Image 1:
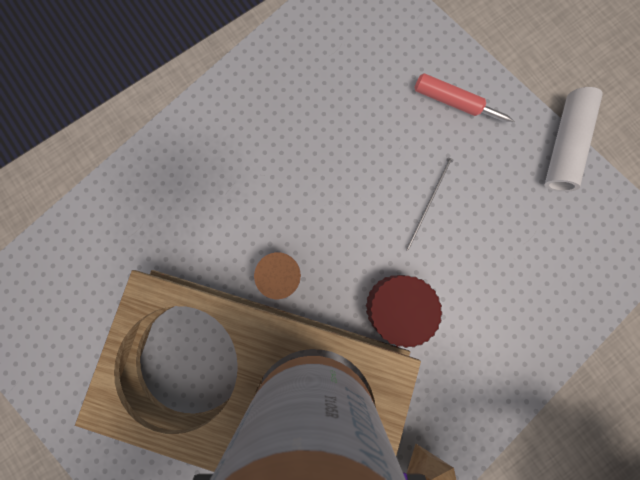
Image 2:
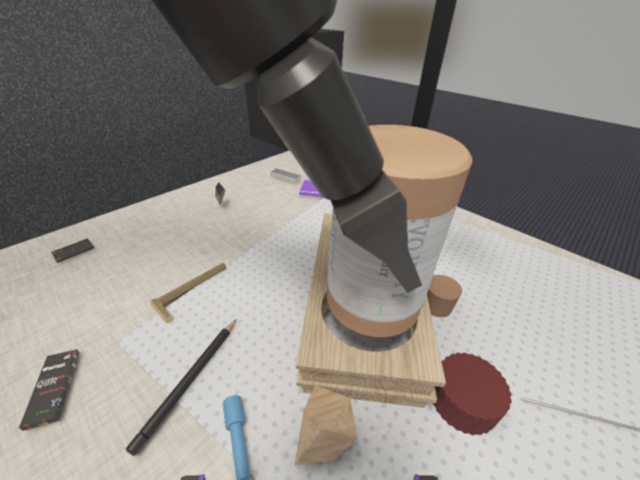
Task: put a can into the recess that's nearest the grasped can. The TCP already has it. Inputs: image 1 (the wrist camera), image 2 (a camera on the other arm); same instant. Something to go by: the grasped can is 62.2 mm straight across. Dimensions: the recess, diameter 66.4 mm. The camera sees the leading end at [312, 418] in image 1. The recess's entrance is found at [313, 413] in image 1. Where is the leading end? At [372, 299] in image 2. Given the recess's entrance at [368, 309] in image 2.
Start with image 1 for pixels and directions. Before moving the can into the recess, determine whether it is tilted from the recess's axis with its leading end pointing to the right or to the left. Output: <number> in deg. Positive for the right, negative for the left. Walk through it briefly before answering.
Leading end at [312, 418]
30 mm back along its center line: [311, 453]
If it were straight, that would be at [311, 453]
The difference has a component of 0.0 px to the right
At about 2.47 px/mm, that's 0.0 / 2.47 = 0.0 mm
Its tail end leans asin(0.0 / 30) = 0° that way
Answer: 0
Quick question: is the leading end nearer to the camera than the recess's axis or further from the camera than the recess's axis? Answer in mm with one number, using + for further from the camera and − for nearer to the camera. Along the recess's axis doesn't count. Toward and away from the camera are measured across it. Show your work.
Image 1: leading end at [312, 418], recess at [313, 413]
Image 2: leading end at [372, 299], recess at [368, 309]
Let g be the gap along the axis, d the offset away from image 1's camera, and s the offset to the right in image 1
s ≈ -0.3 mm
In image 1 it looks 2.3 mm out along the axis: 0.4 g + 0.92 d = 2.3
In image 2 it looks 6.9 mm out along the axis: 0.66 g - 0.3 d - 0.69 s = 6.9
Solving: g = 9.4 mm, d = -1.6 mm
Answer: -1.6
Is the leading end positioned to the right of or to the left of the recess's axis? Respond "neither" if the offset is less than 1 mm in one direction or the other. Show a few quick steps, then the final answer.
Leading end at [312, 418], recess at [313, 413]
Gap along the axis ≈ 9.4 mm
Pushed straight in, it lands at [313, 410]
Its miss has a component of 0.6 px to the left
Scale that way ≈ 1.88 px/mm
Offset = 0.6 / 1.88 = 0.3 mm
Answer: neither
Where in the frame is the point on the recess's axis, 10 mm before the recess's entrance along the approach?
[313, 422]
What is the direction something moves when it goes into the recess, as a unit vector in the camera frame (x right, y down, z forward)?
[0.00, 0.10, 0.99]
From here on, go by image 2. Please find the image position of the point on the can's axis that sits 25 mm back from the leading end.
[377, 272]
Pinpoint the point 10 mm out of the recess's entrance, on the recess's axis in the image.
[370, 299]
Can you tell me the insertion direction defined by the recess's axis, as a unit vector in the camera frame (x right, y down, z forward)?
[-0.03, 0.79, 0.61]
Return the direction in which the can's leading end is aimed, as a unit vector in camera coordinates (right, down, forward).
[-0.03, 0.79, 0.61]
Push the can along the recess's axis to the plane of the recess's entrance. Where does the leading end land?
[370, 308]
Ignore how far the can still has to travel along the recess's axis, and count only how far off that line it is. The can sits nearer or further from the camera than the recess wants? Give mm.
Further, 0.9 mm.
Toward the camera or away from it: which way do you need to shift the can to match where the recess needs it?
Toward
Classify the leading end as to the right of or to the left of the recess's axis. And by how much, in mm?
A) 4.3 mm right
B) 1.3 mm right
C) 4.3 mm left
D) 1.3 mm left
B
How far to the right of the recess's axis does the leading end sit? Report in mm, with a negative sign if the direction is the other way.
+1.3
